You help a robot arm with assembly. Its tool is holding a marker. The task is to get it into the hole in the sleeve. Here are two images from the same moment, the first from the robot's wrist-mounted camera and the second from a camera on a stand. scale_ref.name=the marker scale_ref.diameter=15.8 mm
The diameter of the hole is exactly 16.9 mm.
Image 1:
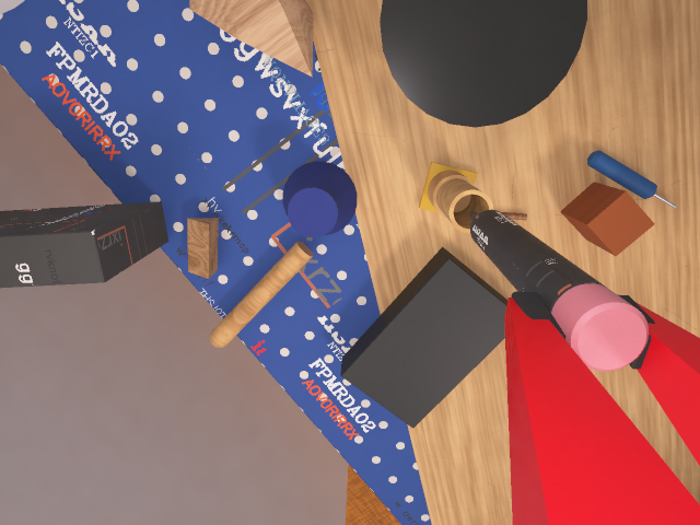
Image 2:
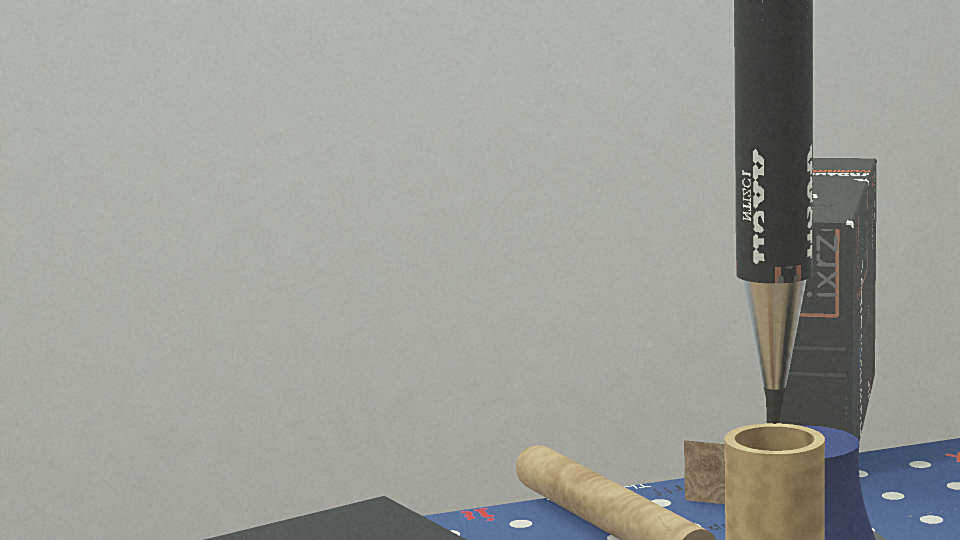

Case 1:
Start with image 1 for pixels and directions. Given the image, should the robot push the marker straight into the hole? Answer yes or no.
Yes. It's lined up and straight, so push it straight in.
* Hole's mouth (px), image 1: (471,211)
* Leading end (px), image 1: (472,213)
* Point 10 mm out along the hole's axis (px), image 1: (476,216)
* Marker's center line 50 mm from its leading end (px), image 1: (501,239)
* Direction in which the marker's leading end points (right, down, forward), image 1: [0.03, -0.30, 0.95]
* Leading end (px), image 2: (774,422)
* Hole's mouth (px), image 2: (774,438)
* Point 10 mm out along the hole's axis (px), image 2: (774,393)
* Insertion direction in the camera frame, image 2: [0.04, 0.97, 0.22]
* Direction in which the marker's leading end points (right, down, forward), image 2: [0.04, 0.97, 0.22]
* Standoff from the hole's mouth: 3.4 mm
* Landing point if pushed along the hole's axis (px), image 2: (774,438)
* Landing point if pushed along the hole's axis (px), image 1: (470,211)
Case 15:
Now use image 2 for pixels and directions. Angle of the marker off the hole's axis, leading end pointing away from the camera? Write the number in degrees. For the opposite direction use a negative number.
0.0
